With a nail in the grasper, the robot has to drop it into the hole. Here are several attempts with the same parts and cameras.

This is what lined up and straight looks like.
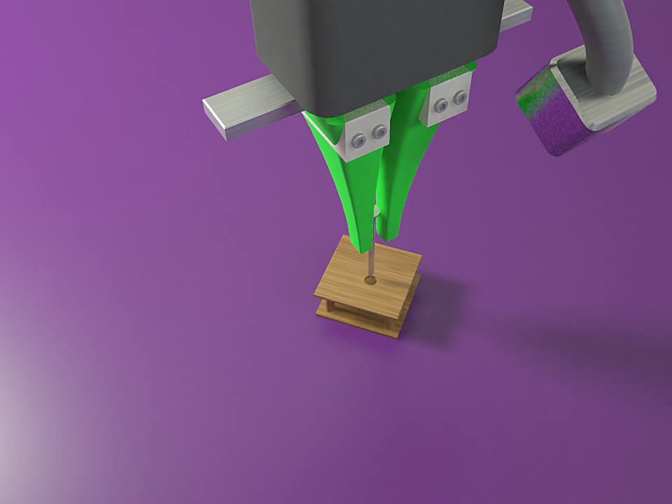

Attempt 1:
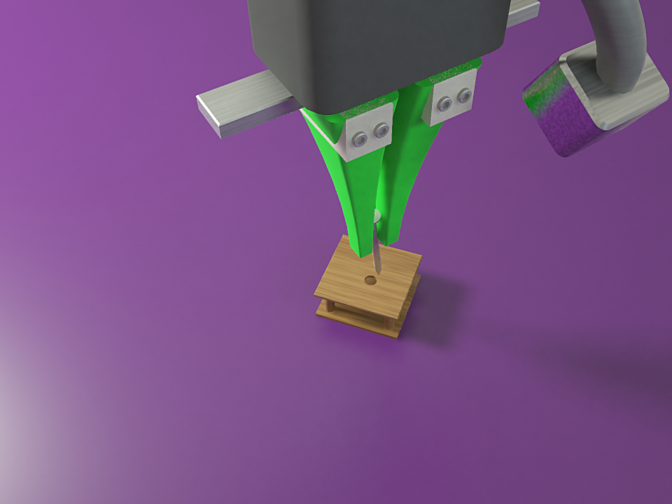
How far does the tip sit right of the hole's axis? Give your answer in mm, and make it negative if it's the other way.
3.8
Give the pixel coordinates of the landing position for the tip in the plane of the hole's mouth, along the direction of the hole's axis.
(378, 286)

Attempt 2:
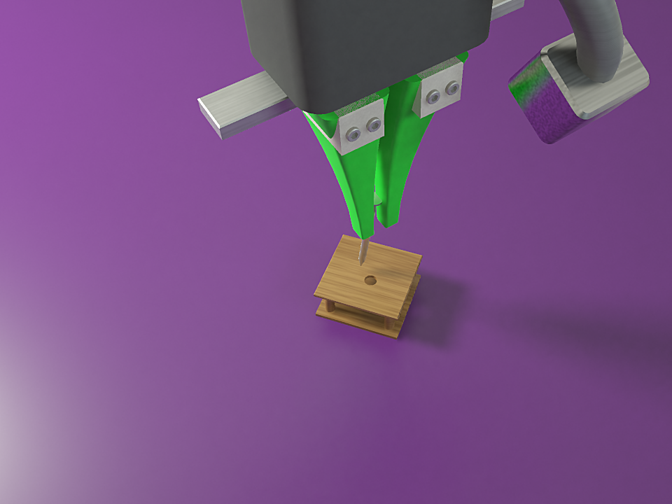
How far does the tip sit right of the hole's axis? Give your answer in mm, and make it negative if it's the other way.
-4.7
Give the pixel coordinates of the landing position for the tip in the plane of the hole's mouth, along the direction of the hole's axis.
(360, 268)

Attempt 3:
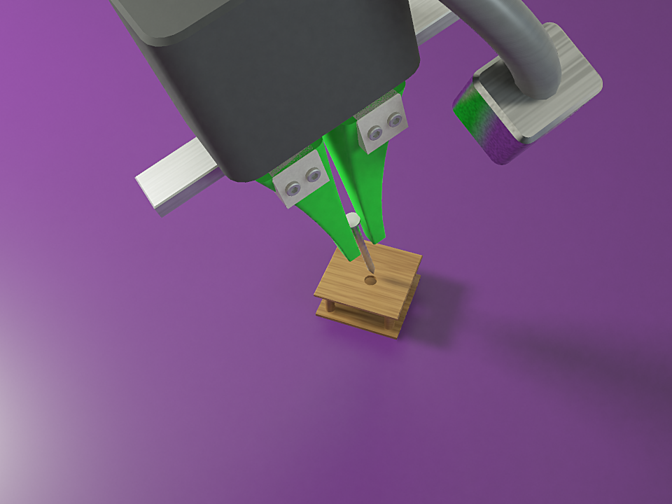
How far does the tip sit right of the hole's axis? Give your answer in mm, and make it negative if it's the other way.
1.3
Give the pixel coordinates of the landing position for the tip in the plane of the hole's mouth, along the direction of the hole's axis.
(373, 276)

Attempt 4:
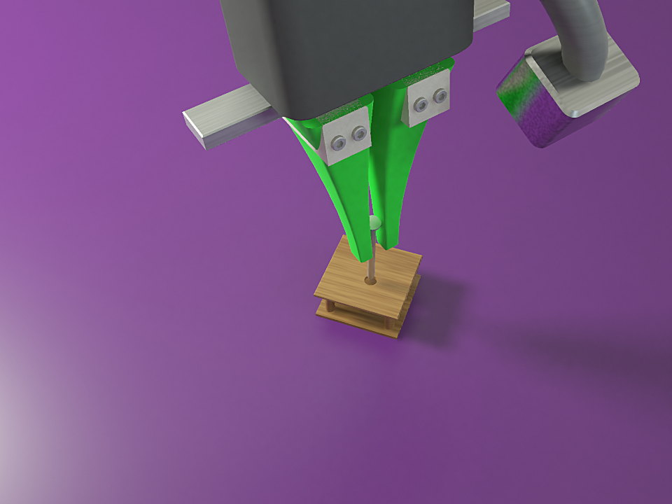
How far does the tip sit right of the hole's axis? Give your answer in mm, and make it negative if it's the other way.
0.0
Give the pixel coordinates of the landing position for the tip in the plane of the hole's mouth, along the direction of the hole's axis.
(370, 281)

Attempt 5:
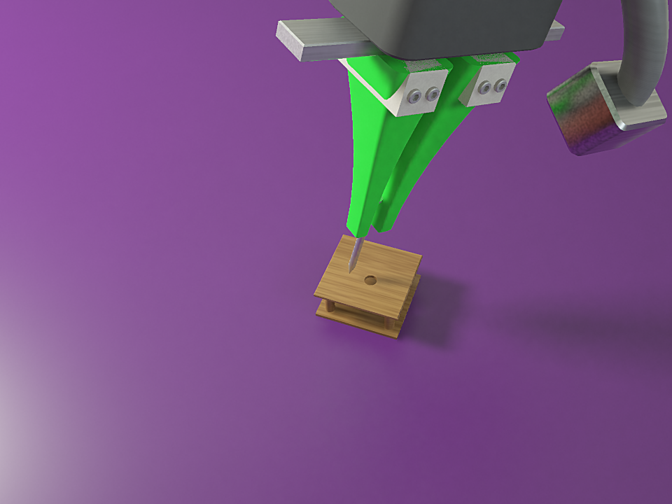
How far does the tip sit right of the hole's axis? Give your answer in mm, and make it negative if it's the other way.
-9.9
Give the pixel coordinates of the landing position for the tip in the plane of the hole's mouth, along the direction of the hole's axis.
(349, 277)
